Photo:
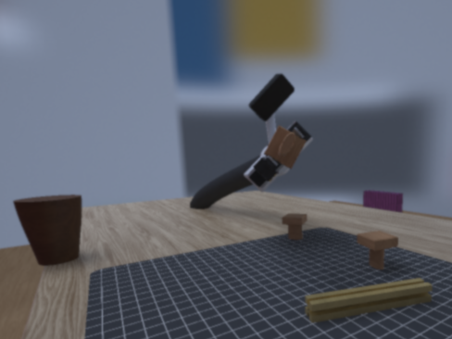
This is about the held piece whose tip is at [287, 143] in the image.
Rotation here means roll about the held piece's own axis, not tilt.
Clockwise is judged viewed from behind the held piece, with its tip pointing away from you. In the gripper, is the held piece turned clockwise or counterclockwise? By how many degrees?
Clockwise, 16°
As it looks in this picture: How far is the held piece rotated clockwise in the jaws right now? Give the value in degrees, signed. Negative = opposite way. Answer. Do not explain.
-16
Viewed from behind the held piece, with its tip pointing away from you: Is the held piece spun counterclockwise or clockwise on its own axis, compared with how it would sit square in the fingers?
Clockwise
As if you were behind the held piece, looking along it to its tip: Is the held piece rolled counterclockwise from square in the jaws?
No
